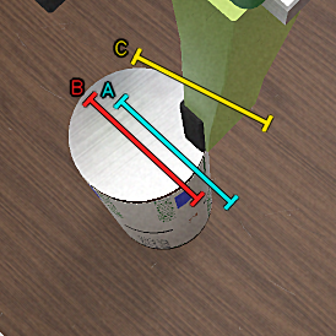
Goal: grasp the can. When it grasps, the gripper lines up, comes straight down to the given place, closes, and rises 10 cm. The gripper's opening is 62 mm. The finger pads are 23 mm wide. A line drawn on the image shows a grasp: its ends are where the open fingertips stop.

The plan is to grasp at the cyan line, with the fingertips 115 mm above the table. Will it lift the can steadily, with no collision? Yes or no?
No
